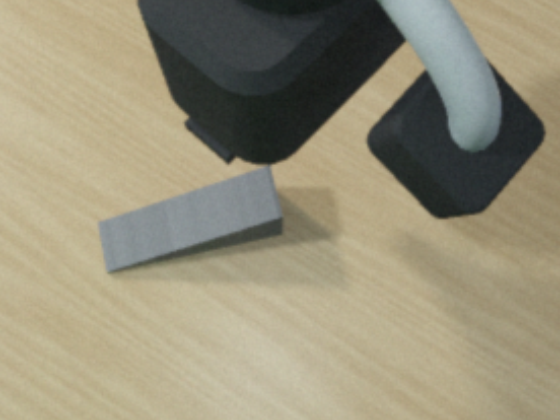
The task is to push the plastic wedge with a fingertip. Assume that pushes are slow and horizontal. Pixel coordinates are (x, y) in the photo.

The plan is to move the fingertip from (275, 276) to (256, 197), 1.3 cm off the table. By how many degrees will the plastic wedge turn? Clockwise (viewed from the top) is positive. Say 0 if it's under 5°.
-34
